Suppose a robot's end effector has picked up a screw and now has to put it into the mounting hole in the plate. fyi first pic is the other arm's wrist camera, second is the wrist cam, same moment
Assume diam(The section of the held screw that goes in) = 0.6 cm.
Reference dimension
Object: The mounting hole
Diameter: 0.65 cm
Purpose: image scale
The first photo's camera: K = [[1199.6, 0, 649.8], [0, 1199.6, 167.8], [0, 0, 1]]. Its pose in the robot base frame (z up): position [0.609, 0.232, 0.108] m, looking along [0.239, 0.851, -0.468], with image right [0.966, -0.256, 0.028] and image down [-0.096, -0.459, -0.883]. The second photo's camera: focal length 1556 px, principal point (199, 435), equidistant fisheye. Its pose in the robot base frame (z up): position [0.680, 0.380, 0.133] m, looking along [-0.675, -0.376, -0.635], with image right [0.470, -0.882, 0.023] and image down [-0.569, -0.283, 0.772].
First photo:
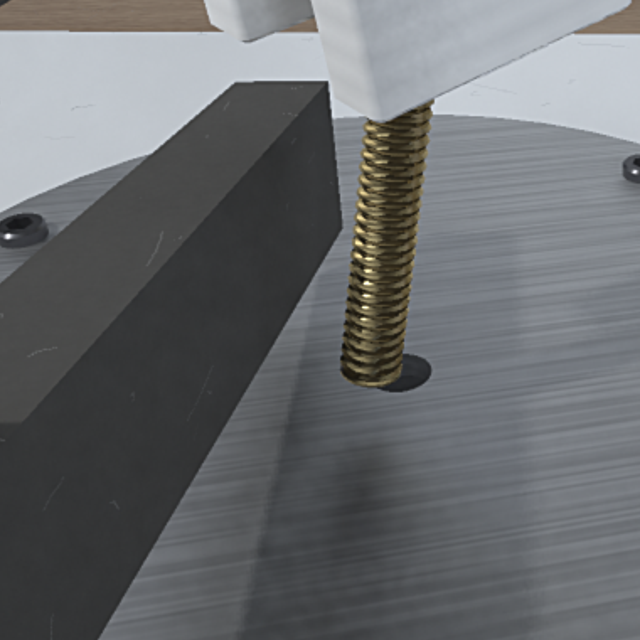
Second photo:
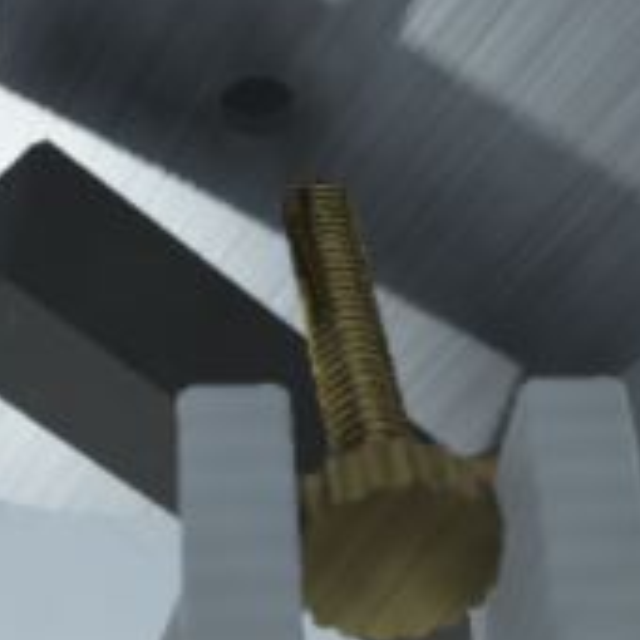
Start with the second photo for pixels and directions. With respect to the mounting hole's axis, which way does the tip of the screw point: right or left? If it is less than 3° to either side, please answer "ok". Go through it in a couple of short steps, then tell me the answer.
Tip at (315, 205)
30 mm back along its center line: (369, 437)
If it were straight, that would be at (345, 488)
The difference has a component of 27.1 px right
At about 14.23 px/mm, that's 27.1 / 14.23 = 1.9 mm
Its tail end leans asin(1.9 / 30) = 4° that way, so its tip points left
Answer: Left
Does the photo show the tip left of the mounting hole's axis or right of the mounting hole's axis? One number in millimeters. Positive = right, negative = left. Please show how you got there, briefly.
Tip at (315, 205), mounting hole at (257, 106)
Gap along the axis ≈ 5.9 mm
Pushed straight in, it lands at (310, 159)
Its miss has a component of 47.6 px right
Scale that way ≈ 11.71 px/mm
Offset = 47.6 / 11.71 = 4.1 mm
Answer: 4.1
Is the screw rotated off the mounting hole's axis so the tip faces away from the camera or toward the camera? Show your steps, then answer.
If it were straight, the screw would be seen about 42° from end-on
It's seen about 33° from end-on
Its tail end leans 42 - 33 = 9° toward the camera, so its tip points away from the camera
Answer: Away
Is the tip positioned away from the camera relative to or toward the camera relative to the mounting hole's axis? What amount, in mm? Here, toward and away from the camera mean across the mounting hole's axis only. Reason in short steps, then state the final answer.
The second photo: tip at (315, 205), mounting hole at (257, 106)
The first photo: tip at (370, 372), mounting hole at (400, 372)
Let g be the gap along the axis, d the offset away from the second photo's camera, and s the offset to the right in the second photo
s ≈ 4.1 mm
In the second photo it looks 8.6 mm out along the axis: 0.62 g + 0.78 d - 0.02 s = 8.6
In the first photo it looks 0.4 mm out along the axis: 0.8 g - 0.35 d - 0.49 s = 0.4
Solving: g = 5.8 mm, d = 6.5 mm
Answer: Away, 6.5 mm
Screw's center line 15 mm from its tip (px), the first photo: (385, 235)
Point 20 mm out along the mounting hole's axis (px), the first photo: (385, 206)
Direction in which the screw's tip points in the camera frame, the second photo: [-0.07, -0.65, 0.76]
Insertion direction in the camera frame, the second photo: [-0.02, -0.77, 0.63]
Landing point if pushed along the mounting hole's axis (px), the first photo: (374, 419)
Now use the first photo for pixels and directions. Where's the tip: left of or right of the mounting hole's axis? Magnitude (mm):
Left, 2.9 mm
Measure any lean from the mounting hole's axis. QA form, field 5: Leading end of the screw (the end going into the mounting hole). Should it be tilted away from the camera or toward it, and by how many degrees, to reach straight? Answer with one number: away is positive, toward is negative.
2°
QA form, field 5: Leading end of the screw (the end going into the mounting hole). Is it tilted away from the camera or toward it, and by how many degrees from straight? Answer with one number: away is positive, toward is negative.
-2°
